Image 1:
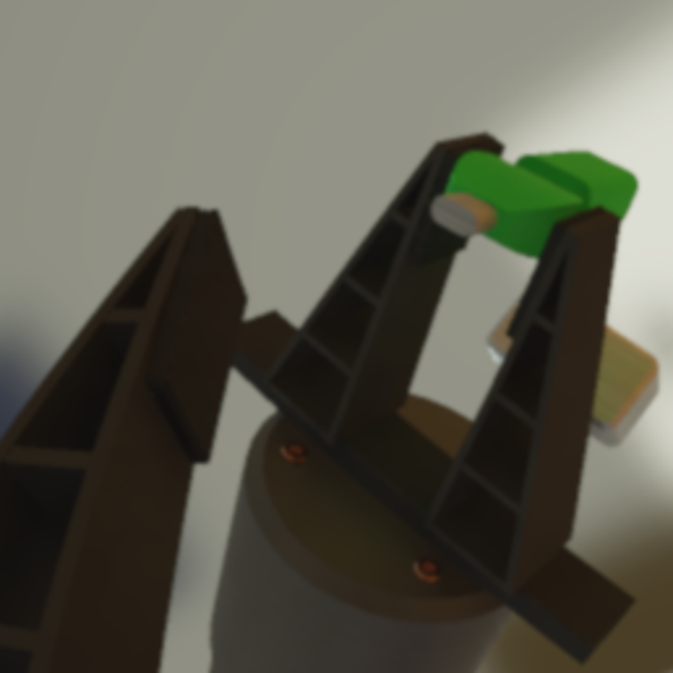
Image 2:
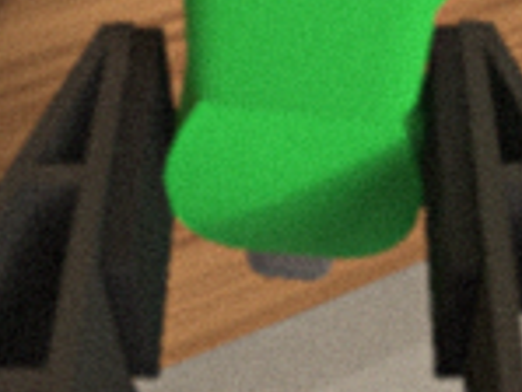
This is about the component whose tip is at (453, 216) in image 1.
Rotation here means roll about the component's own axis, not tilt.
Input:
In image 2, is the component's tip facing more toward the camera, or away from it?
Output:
away
